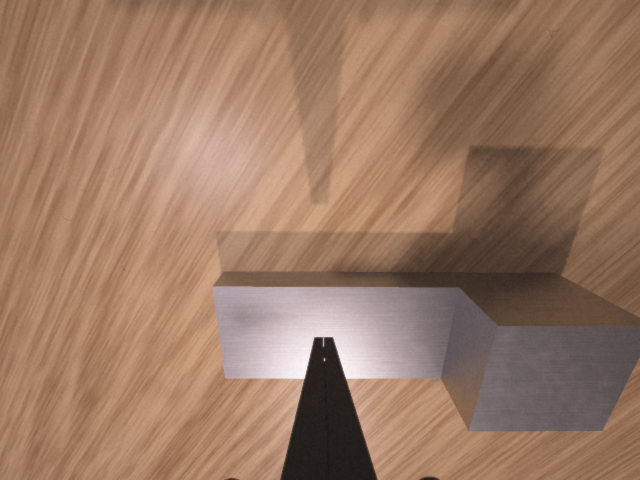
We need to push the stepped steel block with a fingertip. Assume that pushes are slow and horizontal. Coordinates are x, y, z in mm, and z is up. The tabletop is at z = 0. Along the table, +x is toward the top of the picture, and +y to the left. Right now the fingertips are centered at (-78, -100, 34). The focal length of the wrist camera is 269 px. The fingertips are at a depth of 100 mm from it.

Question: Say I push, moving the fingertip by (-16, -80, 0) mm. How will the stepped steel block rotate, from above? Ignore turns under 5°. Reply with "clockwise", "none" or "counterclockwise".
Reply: none

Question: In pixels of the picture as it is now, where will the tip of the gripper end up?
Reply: (525, 372)

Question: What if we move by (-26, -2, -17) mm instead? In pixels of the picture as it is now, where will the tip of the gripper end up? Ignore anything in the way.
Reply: (327, 362)

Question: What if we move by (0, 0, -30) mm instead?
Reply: (322, 297)

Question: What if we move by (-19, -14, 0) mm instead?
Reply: (359, 379)

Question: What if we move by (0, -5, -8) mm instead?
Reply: (336, 327)

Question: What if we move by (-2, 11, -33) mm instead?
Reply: (298, 297)
